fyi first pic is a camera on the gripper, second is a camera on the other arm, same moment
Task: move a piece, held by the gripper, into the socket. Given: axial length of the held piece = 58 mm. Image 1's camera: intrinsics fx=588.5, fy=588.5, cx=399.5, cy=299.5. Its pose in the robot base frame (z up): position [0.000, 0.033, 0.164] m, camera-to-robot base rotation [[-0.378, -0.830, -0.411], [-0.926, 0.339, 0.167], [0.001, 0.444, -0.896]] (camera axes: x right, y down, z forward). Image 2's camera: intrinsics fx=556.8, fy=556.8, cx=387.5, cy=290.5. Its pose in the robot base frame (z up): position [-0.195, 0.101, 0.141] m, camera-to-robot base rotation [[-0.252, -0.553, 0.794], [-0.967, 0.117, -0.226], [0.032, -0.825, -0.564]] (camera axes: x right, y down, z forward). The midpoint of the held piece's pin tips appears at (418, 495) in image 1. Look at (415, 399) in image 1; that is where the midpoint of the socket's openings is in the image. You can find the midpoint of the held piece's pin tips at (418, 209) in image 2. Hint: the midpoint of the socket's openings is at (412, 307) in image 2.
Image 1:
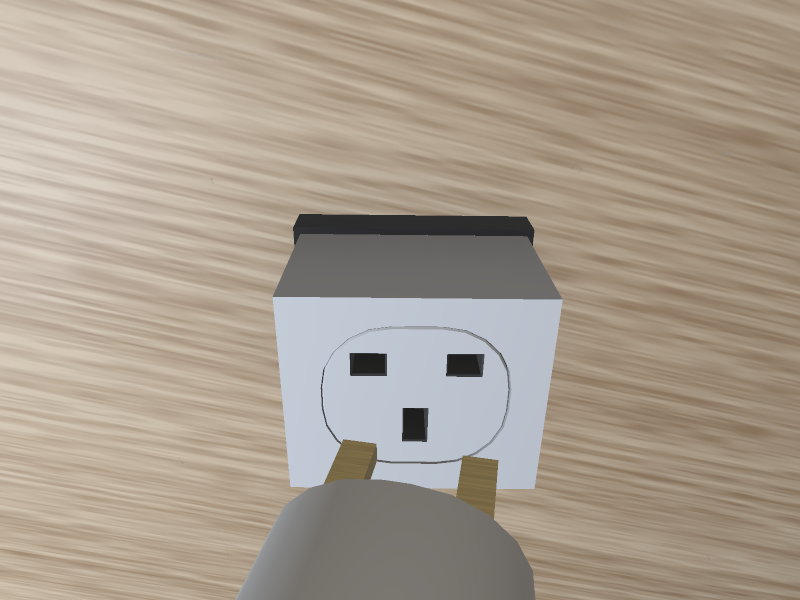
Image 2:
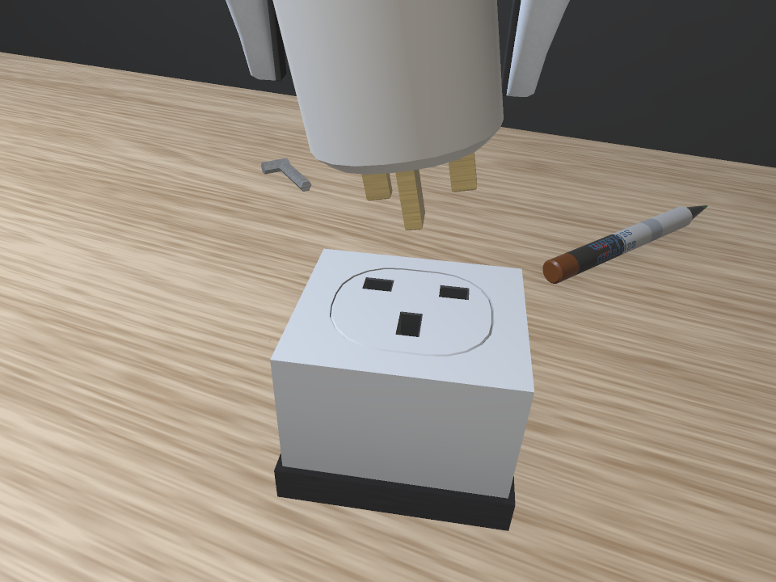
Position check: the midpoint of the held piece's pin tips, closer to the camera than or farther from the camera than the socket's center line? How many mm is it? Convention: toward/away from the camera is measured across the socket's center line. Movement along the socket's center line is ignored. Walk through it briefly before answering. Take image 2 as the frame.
Image 2: tip at (418, 209), socket at (412, 307)
Image 1: tip at (418, 495), socket at (415, 399)
Let g be the gap along the axis, d the offset away from image 2's camera, and s the offset to the right in image 2
s ≈ -0.2 mm
In image 2 it looks 24.0 mm out along the axis: 0.81 g + 0.59 d = 24.0
In image 1 it looks 17.9 mm out along the axis: 0.59 g - 0.81 d - 0.01 s = 17.9
Solving: g = 29.9 mm, d = -0.3 mm
Final answer: 0.3 mm closer
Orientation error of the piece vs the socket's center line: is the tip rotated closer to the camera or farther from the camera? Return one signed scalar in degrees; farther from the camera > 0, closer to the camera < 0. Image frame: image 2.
-1
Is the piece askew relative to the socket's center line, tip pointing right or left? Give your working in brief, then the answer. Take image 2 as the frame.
Tip at (418, 209)
30 mm back along its center line: (399, 82)
If it were straight, that would be at (427, 81)
The difference has a component of 28.0 px left
At about 4.68 px/mm, that's 28.0 / 4.68 = 6.0 mm
Its rear end leans asin(6.0 / 30) = 12° that way, so its tip points right
Final answer: right
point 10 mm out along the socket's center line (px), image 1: (416, 426)
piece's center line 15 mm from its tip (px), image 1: (403, 560)
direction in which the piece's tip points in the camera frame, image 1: [0.20, -0.43, 0.88]
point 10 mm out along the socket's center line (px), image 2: (414, 276)
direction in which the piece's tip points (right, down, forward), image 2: [0.17, 0.83, 0.53]
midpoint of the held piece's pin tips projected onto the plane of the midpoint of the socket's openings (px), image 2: (411, 308)
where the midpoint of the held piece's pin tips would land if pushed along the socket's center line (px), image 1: (414, 401)
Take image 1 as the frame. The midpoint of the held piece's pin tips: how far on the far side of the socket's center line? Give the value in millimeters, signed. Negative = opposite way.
+0.4
